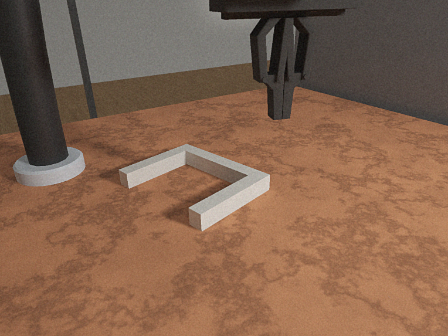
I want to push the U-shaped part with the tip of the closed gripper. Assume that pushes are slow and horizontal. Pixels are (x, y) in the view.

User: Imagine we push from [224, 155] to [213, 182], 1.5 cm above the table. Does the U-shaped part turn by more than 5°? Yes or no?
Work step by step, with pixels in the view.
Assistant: In the view, it goes mostly down.
The center of mass is at [202, 175].
The push's line passes right of the center of mass.
Pushing down, right of the center of mass, turns it clockwise.
Answer: Yes
